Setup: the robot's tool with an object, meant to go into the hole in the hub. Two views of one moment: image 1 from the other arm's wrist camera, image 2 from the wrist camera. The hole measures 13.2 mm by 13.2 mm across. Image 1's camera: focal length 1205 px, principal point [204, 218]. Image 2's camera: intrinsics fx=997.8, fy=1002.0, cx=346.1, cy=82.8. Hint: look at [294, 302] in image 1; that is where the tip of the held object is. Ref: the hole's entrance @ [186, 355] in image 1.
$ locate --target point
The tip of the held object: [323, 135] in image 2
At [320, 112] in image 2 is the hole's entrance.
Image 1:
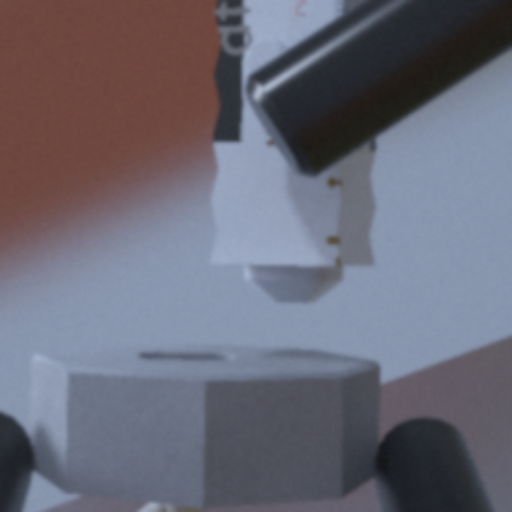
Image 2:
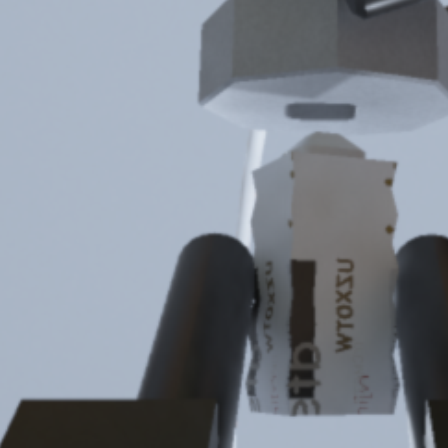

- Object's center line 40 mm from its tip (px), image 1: [299, 24]
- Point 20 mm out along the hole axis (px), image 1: [189, 216]
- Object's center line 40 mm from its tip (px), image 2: [320, 379]
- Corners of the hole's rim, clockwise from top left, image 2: [285, 103], [357, 104], [353, 121], [286, 120]
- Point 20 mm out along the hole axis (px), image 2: [319, 218]
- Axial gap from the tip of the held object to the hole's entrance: 8.0 mm
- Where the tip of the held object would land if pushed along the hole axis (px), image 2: [323, 90]
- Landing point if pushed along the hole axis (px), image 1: [293, 357]
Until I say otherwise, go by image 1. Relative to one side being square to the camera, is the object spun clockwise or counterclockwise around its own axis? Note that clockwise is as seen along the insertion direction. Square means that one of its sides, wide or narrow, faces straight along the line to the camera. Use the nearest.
Clockwise
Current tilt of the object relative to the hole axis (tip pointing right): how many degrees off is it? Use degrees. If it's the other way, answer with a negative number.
0
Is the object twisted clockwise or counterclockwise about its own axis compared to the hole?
Clockwise
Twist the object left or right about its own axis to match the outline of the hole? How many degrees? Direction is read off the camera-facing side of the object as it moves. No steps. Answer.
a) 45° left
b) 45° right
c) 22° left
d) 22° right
d
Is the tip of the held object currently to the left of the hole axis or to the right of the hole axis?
Right
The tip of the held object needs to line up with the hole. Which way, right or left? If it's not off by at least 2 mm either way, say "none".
Left
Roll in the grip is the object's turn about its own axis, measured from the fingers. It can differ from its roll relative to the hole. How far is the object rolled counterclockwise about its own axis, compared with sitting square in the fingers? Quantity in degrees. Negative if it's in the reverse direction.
-24
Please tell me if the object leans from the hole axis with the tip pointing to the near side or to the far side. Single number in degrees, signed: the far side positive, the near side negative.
0
